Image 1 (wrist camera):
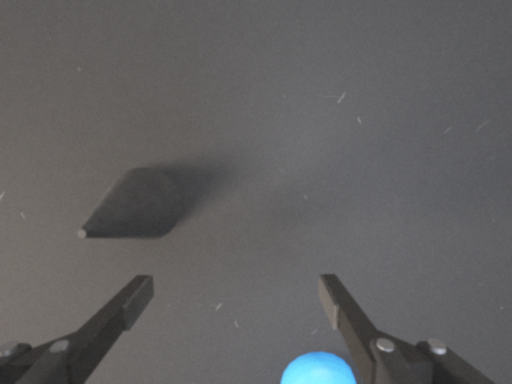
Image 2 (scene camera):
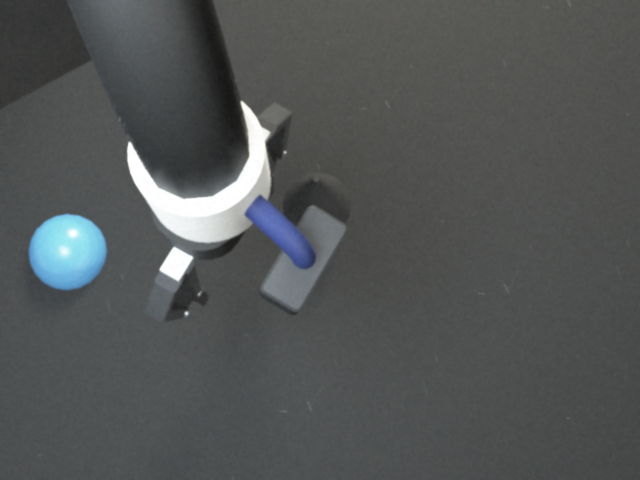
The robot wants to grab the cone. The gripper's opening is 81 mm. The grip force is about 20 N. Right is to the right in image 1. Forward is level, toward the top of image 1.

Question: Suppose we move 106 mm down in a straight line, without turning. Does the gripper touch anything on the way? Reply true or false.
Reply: true
